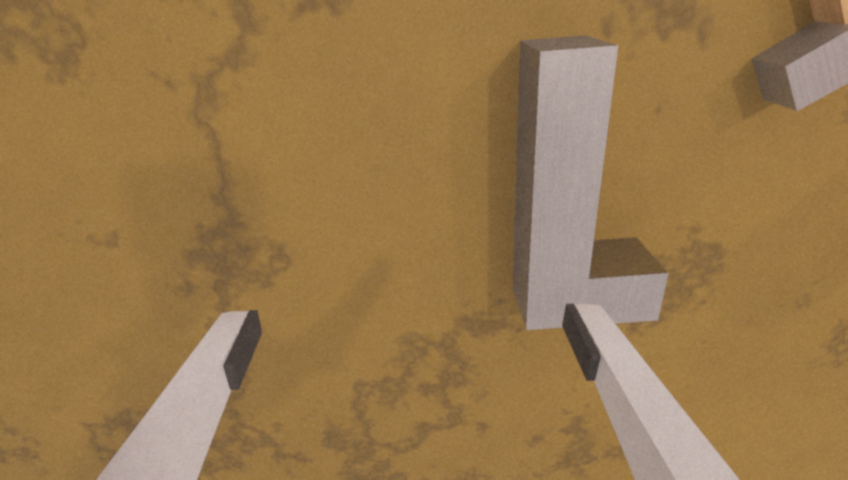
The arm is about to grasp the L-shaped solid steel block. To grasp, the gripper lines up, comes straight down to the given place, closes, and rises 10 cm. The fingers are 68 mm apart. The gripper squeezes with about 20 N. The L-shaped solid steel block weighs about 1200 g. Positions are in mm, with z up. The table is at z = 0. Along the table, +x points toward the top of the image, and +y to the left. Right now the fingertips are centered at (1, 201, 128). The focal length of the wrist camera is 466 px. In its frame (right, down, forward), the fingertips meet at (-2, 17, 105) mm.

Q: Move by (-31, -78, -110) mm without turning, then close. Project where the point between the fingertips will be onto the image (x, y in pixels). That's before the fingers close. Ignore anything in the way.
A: (577, 217)

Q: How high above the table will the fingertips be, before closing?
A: 18 mm

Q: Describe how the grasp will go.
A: It's held firmly, and lifts cleanly.
